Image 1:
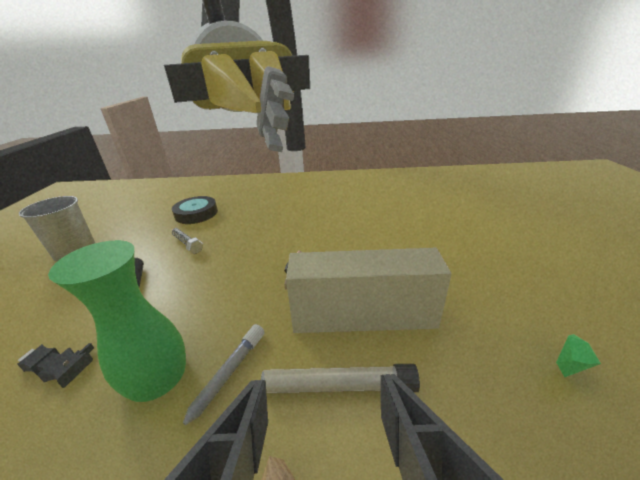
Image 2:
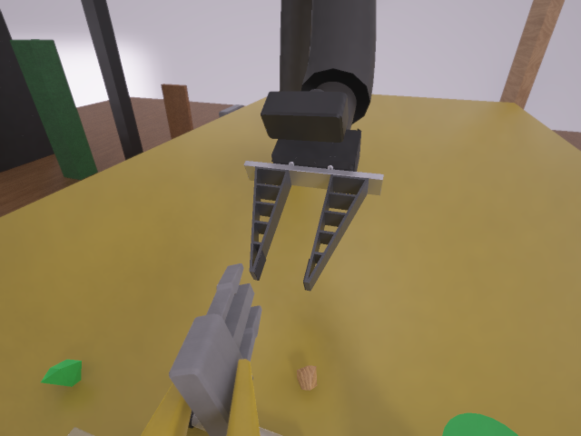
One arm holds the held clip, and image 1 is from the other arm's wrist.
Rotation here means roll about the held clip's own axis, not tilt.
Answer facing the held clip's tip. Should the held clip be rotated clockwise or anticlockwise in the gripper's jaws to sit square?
Anticlockwise
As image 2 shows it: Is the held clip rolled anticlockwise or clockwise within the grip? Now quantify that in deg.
Anticlockwise, 17°
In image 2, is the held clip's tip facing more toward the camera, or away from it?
Away
